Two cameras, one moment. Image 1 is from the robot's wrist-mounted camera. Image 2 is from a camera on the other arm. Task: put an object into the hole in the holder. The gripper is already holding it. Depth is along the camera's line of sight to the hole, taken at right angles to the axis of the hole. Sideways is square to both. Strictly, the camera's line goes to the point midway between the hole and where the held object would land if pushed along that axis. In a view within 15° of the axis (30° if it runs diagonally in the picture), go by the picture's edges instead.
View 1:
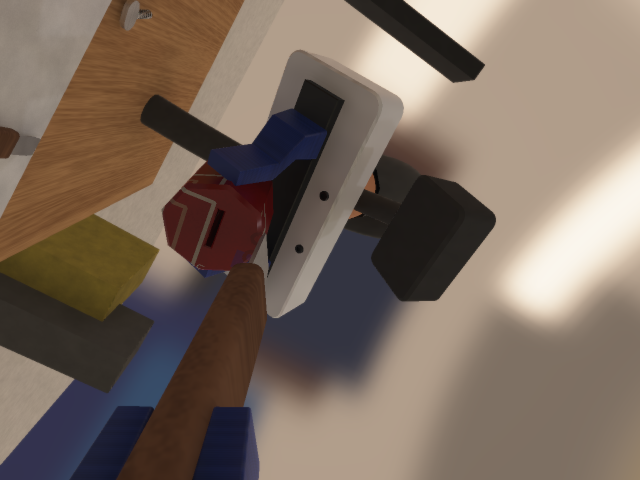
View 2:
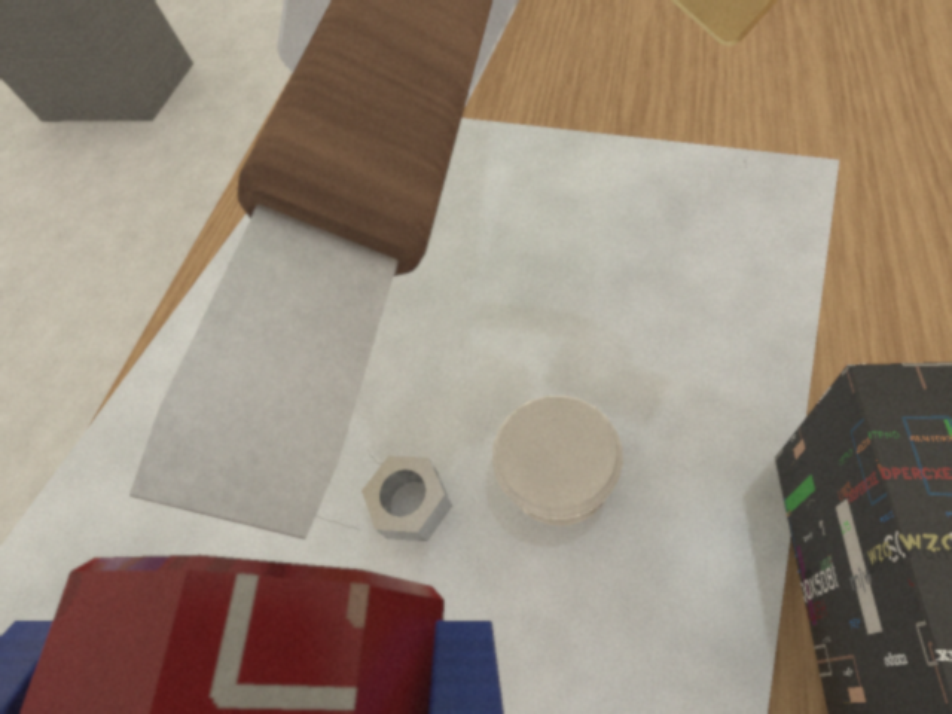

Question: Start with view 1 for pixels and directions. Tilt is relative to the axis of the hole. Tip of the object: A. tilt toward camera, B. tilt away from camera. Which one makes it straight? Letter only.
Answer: A
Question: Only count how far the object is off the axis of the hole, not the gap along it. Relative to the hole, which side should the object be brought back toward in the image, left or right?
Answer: Left
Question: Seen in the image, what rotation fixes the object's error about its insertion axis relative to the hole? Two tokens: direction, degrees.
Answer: clockwise 26
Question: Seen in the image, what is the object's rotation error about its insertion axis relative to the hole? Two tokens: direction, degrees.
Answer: anticlockwise 26
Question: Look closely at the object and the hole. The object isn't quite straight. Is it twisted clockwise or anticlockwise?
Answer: anticlockwise
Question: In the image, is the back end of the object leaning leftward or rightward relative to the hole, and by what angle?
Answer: Leftward, 3°
